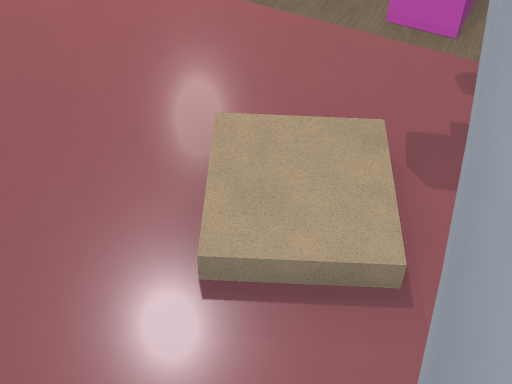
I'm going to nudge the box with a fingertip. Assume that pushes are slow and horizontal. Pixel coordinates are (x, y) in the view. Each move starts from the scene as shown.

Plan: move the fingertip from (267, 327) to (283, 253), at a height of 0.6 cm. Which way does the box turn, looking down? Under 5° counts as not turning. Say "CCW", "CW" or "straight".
straight

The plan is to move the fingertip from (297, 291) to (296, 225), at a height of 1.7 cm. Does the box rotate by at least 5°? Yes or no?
No

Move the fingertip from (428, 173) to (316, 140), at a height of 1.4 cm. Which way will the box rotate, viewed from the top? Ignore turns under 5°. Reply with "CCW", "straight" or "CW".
CCW

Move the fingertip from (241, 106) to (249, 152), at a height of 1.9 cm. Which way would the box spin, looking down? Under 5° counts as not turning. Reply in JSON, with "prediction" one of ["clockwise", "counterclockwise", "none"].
{"prediction": "counterclockwise"}

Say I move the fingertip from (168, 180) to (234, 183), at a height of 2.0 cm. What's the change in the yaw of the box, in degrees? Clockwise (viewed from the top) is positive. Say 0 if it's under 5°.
0
